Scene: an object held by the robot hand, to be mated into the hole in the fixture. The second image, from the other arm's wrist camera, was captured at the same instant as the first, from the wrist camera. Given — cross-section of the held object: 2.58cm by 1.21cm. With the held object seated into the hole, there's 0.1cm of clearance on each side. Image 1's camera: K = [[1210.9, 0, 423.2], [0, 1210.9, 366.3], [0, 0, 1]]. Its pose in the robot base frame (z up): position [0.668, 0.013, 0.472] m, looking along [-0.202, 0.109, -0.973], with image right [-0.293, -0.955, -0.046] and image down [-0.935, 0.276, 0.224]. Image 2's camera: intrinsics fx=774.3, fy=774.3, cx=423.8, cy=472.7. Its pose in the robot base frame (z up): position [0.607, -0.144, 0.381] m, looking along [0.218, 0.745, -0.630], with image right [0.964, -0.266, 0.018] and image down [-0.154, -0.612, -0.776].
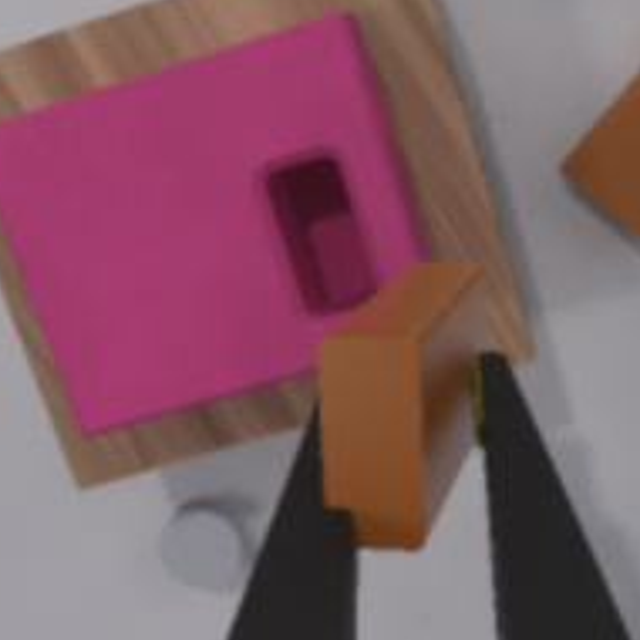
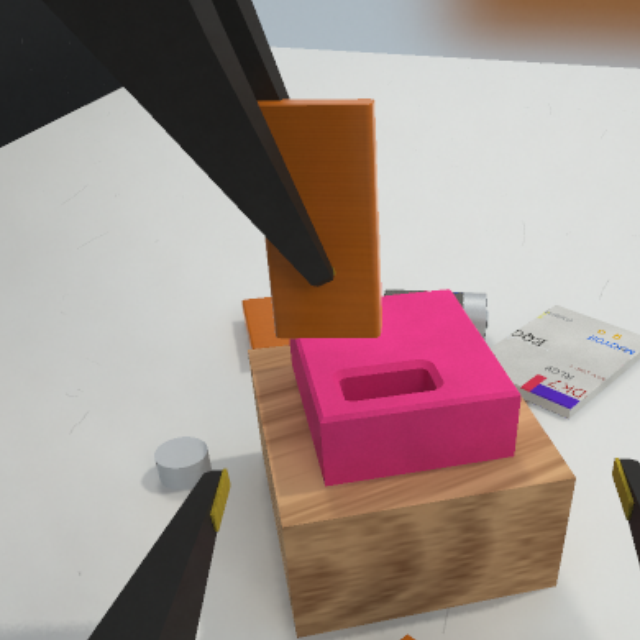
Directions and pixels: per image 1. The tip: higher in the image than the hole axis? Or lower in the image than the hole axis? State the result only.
Lower
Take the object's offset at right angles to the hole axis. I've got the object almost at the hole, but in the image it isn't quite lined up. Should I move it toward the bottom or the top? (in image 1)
top
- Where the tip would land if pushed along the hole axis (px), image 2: (336,424)
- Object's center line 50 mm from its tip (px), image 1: (375,442)
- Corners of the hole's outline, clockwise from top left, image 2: (337,373), (426,361), (439,385), (346,398)
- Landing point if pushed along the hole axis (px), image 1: (452,310)
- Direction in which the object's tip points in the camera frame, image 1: [0.19, -0.25, 0.95]
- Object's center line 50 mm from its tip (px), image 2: (314,110)
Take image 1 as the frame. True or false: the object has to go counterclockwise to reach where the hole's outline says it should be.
True.
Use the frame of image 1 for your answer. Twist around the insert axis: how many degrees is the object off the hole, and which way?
16°, clockwise
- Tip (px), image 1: (448,343)
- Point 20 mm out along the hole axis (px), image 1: (305,255)
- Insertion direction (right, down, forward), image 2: [-0.02, 0.78, 0.63]
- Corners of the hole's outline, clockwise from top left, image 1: (258,176), (334,152), (381,302), (308,324)
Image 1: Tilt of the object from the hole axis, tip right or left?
Right
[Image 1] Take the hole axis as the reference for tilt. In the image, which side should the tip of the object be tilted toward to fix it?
Left
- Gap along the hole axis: 29 mm
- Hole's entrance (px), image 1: (320,239)
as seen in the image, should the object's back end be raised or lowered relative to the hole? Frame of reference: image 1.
it should be raised.
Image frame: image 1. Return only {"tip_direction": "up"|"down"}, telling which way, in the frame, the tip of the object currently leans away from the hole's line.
{"tip_direction": "up"}
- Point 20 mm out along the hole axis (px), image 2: (386,318)
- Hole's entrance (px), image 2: (387,379)
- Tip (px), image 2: (330,329)
